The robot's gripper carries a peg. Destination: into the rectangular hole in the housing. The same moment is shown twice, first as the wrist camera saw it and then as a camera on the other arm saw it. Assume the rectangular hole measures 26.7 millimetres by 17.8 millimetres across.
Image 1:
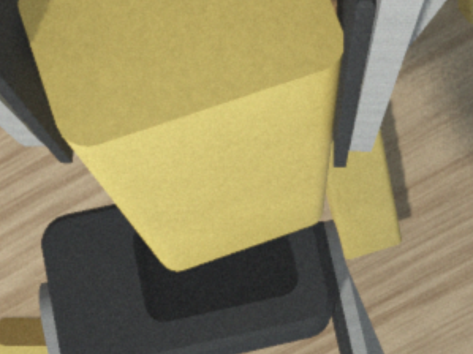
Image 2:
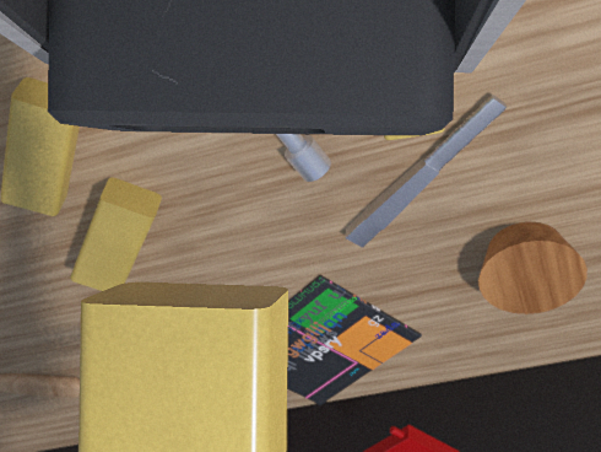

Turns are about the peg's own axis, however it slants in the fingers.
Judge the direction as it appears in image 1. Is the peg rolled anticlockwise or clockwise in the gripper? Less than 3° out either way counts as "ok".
anticlockwise
